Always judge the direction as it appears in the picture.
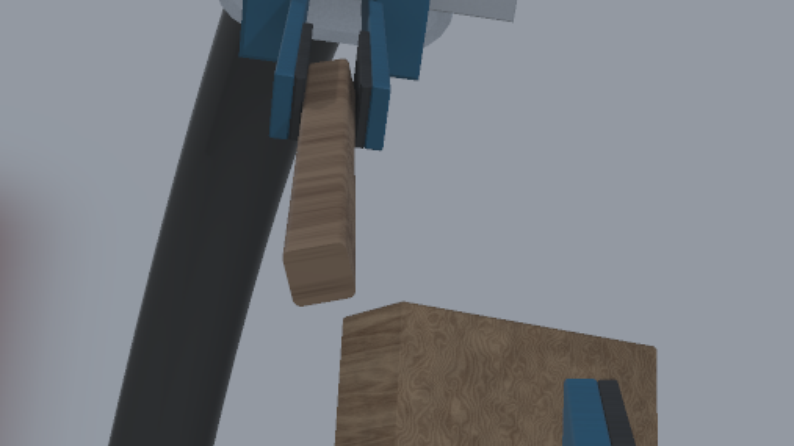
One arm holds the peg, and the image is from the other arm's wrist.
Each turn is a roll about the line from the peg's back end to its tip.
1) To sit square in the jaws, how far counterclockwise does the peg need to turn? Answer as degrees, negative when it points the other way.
-17
